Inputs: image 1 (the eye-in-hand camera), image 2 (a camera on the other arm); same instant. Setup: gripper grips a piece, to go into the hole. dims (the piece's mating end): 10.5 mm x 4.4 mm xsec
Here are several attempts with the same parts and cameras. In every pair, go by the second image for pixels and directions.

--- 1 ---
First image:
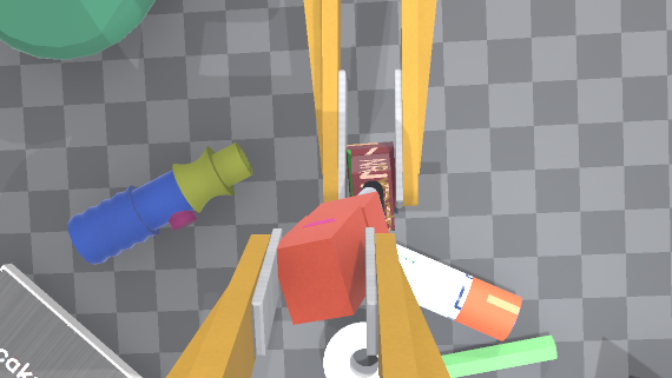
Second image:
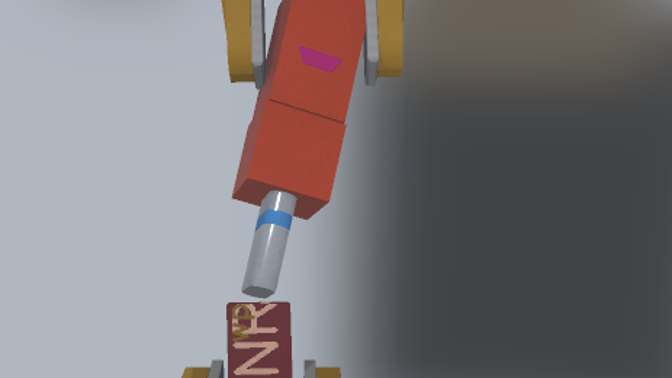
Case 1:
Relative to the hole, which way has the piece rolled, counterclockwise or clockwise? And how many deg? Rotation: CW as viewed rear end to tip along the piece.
Counterclockwise, 11.8°
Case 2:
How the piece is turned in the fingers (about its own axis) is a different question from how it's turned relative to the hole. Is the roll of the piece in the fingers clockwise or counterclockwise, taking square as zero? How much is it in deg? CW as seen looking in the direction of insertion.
Counterclockwise, 15.6°
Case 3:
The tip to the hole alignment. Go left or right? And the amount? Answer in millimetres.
0 mm
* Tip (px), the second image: [258, 292]
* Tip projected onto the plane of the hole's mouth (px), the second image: [258, 312]

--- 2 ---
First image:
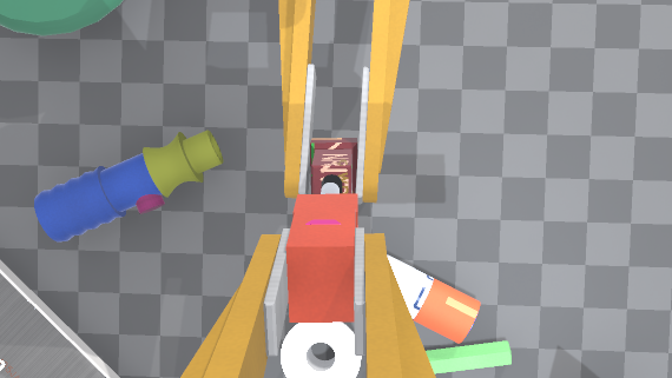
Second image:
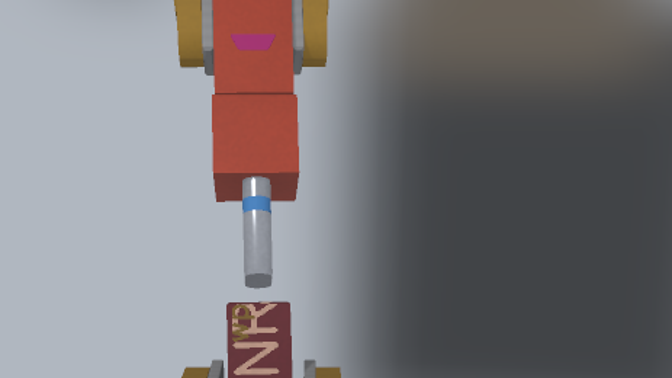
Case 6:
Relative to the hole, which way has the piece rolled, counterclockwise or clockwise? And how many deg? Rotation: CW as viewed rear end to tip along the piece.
0.0°
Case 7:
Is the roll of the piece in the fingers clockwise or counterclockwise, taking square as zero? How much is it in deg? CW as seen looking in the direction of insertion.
0.0°
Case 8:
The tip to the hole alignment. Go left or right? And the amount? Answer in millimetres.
0 mm
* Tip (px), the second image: [258, 281]
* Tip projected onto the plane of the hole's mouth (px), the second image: [259, 312]

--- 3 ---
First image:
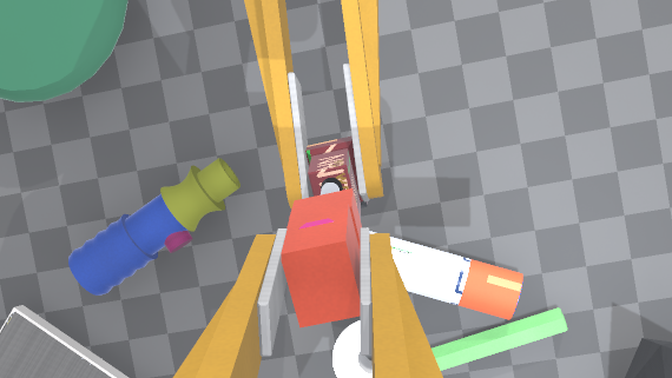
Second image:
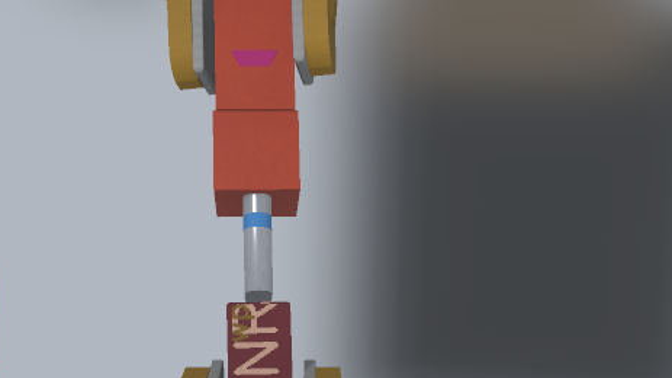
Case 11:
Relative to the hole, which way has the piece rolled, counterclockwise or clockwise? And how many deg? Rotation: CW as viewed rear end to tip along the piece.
0.0°
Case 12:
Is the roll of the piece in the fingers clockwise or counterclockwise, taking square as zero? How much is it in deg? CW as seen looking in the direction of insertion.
Counterclockwise, 12.1°
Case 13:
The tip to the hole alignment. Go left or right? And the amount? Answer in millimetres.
0 mm
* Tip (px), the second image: [258, 297]
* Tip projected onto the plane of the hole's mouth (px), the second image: [259, 312]

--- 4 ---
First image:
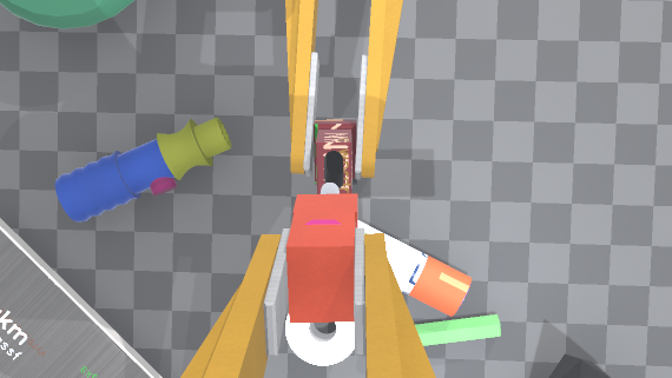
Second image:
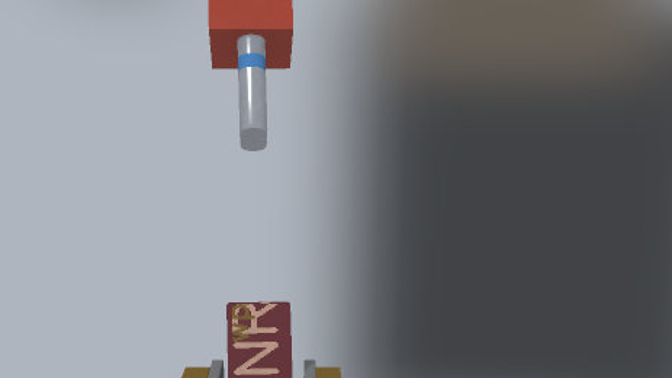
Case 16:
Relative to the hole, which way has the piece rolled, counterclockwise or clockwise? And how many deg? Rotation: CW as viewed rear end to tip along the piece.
0.0°
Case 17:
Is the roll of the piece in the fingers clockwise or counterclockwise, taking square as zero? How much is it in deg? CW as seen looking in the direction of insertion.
0.0°
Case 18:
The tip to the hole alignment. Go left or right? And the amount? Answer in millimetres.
0 mm
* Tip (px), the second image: [253, 139]
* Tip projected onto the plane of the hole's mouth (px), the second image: [258, 312]

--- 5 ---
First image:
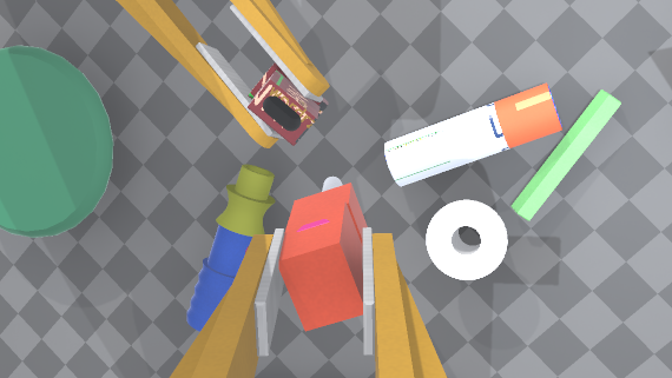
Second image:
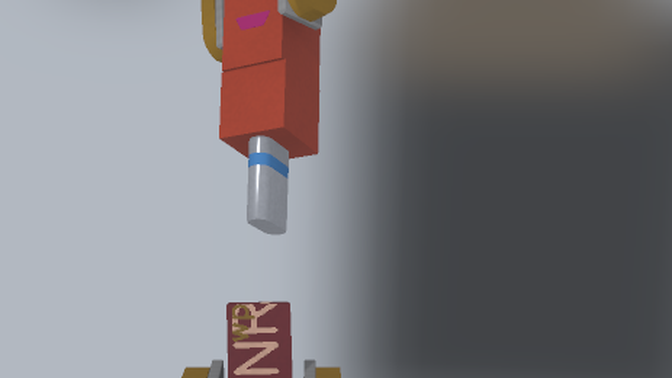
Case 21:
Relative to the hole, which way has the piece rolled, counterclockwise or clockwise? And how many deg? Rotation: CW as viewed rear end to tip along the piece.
Clockwise, 29.8°
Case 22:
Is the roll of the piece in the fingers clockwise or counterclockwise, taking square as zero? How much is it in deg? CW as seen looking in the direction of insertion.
Counterclockwise, 18.6°
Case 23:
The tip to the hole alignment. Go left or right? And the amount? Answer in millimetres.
Left, 2 mm
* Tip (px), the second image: [266, 227]
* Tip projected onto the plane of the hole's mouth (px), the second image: [269, 336]
